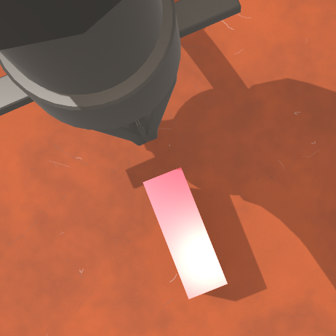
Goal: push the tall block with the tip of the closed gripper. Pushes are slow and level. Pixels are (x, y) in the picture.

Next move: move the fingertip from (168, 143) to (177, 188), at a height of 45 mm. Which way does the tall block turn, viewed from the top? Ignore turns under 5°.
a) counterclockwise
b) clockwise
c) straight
c
